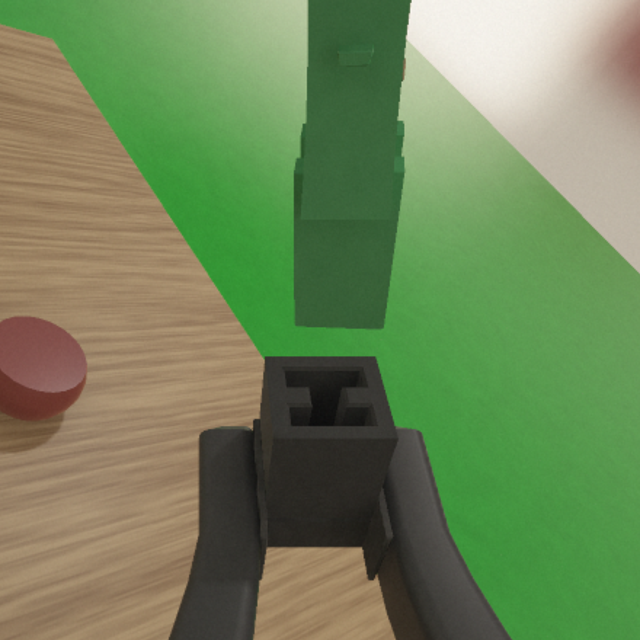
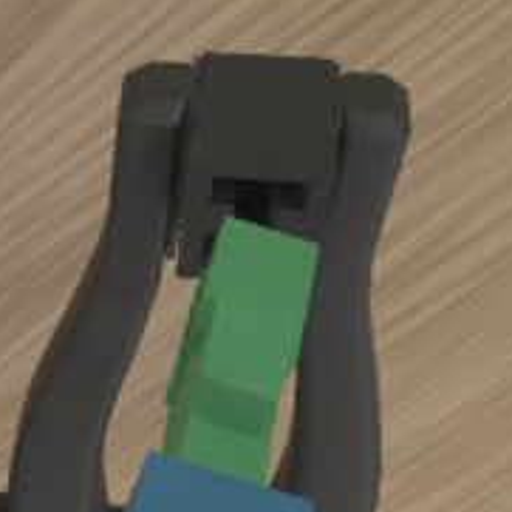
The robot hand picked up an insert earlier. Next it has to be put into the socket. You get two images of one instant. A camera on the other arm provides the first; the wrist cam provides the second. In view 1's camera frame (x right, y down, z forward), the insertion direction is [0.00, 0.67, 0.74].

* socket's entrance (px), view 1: (327, 394)
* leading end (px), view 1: (340, 301)
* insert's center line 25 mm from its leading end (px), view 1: (356, 57)
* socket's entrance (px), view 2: (252, 224)
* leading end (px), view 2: (255, 267)
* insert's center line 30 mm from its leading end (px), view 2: (205, 477)
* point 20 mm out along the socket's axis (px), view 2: (248, 338)
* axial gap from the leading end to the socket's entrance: 11.9 mm
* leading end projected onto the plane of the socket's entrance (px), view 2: (257, 202)
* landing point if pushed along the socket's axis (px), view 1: (325, 380)
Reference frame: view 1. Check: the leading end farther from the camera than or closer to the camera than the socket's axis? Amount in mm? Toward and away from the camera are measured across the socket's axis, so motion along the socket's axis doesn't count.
farther, 2.5 mm
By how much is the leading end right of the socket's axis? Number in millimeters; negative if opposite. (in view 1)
-0.6
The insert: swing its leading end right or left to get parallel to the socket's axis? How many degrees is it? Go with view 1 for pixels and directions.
left, 5.5 deg
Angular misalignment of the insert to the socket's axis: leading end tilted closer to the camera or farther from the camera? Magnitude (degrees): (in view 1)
farther, 4.3 deg
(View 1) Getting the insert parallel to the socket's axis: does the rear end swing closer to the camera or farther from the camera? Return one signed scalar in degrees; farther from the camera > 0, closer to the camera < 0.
+4.3
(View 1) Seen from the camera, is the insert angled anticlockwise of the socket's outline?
No
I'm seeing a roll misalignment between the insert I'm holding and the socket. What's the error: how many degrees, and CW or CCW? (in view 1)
10.8° CW
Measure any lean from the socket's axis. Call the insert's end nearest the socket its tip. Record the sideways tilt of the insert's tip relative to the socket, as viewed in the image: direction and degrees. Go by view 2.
Right, 6.8°
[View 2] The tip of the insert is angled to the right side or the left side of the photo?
It is angled to the right side.
